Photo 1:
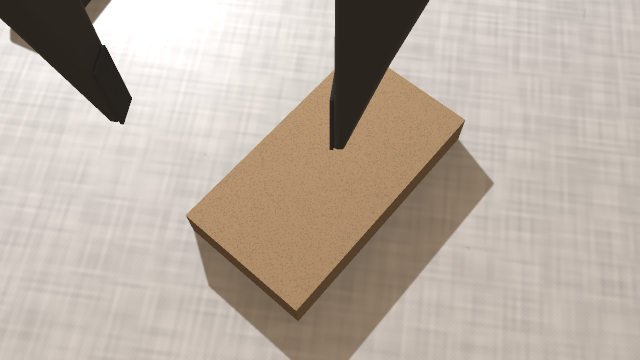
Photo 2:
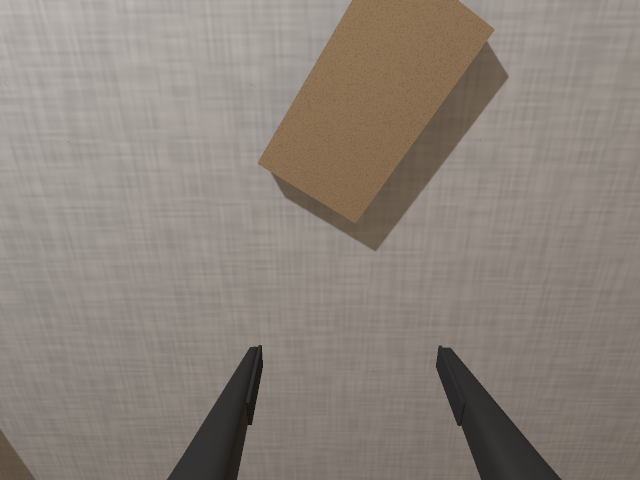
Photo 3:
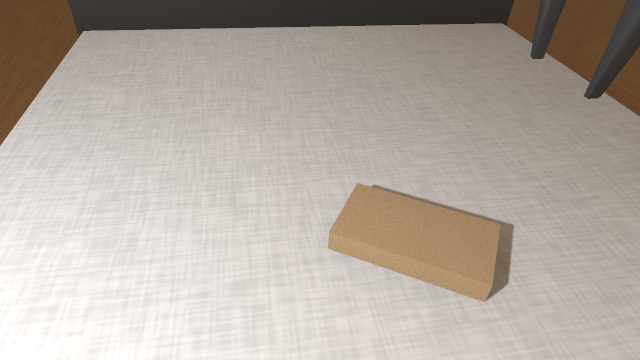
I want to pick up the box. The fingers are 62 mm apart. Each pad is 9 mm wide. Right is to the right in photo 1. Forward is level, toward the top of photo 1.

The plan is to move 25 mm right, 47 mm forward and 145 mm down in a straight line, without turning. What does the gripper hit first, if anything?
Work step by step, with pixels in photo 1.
Path of the gripper's tip: (228, 123) to (319, 185)
Height above the table: 189 mm to 44 mm
Nothing is in the way.
Answer: Nothing
